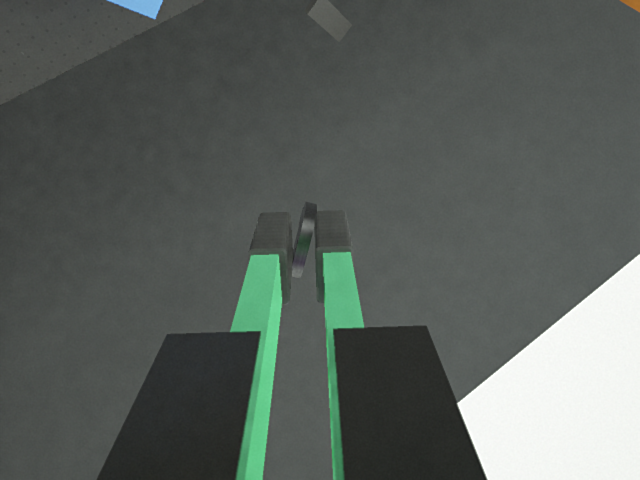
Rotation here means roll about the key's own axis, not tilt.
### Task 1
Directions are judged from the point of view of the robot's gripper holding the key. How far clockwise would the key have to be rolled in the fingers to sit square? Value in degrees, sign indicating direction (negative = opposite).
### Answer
-16
